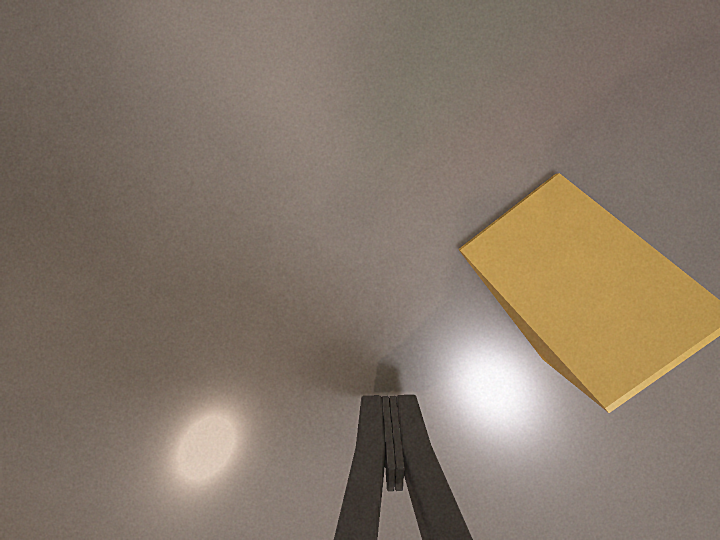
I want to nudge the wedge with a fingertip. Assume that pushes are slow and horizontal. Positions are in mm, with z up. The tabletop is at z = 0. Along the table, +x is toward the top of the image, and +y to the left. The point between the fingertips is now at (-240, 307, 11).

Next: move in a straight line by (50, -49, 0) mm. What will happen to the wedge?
It slides, and turns clockwise by about 30° (seen from above).

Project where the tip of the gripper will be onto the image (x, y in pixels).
(529, 273)

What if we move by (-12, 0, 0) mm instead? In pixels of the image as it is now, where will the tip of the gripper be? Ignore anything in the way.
(388, 436)

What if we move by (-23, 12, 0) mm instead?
(357, 464)

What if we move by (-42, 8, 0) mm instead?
(367, 508)
